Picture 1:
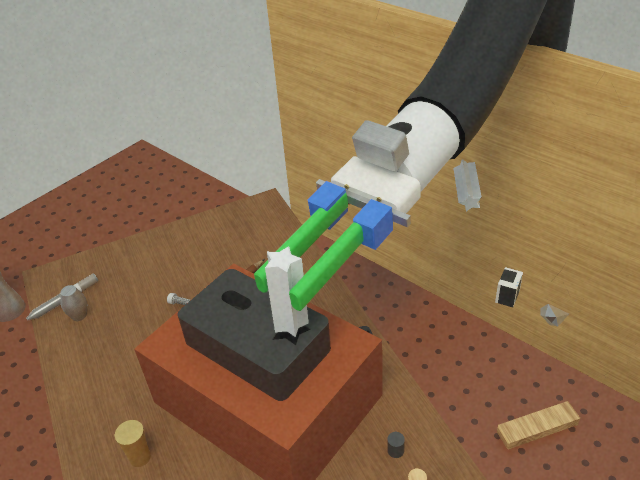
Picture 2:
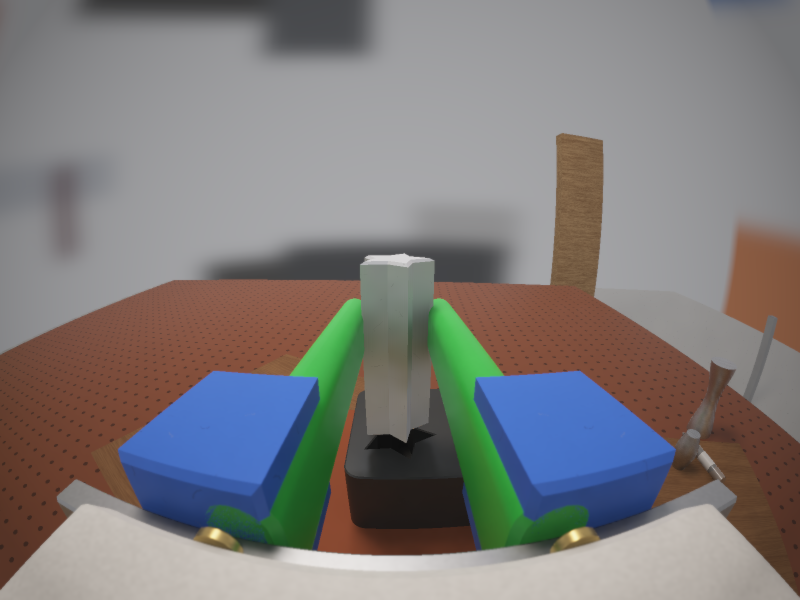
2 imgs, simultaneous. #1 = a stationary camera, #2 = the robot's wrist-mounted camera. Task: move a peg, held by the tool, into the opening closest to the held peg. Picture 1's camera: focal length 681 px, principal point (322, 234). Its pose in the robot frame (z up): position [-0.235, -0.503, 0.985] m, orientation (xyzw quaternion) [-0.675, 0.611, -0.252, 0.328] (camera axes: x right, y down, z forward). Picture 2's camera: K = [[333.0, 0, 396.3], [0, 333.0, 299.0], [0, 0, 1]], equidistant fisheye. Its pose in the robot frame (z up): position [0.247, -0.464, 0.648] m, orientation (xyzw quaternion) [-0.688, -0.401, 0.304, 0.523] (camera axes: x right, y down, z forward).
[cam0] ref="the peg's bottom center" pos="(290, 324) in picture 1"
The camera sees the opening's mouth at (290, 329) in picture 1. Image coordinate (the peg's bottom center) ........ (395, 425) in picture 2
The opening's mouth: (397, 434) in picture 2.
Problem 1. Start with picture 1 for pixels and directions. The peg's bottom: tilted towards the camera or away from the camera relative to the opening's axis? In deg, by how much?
0 degrees
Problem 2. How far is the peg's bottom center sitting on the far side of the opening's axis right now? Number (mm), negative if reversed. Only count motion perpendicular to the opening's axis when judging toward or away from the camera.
-0.4
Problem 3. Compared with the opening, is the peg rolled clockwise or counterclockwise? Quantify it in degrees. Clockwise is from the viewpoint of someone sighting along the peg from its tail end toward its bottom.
0 degrees
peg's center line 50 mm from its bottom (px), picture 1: (285, 282)
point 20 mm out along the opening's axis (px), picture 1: (287, 313)
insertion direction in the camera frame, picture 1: [0.06, 0.75, 0.66]
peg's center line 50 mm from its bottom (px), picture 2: (394, 324)
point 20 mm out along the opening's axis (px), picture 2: (397, 400)
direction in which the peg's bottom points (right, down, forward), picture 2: [0.00, 0.96, 0.27]
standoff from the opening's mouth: 6.3 mm
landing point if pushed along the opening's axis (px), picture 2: (395, 435)
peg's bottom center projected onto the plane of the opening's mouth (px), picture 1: (291, 329)
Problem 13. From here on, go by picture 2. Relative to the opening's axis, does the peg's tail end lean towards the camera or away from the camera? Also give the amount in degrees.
0 degrees
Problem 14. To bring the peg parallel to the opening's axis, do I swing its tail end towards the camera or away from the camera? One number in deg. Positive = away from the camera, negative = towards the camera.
0
